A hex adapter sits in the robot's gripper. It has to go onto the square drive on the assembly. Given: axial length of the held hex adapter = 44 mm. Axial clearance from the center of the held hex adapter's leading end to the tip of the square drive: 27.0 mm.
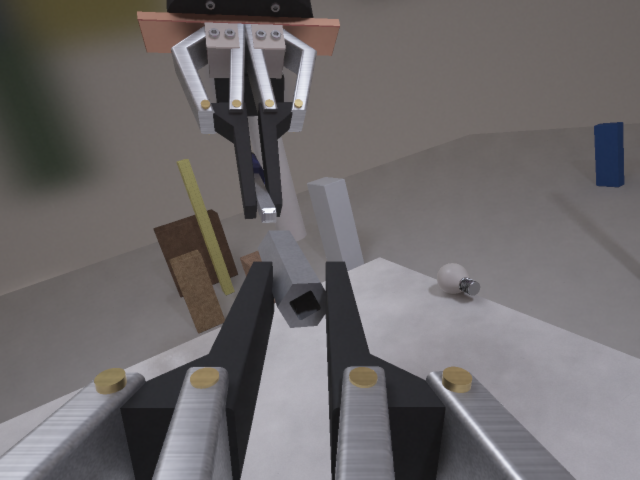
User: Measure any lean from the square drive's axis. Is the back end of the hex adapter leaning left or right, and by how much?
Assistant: Right, 2°
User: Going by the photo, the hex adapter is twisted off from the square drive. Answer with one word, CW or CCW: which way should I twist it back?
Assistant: CW
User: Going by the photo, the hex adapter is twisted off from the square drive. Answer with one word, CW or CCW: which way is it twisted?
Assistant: CCW
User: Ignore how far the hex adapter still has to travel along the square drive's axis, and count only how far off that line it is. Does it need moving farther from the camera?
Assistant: No.
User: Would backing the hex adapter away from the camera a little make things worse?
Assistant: Yes
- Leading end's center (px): (278, 247)
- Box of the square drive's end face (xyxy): [262, 210, 275, 222]
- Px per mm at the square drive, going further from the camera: 2.3
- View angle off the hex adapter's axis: 23°
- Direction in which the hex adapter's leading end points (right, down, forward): [-0.26, -0.34, 0.91]
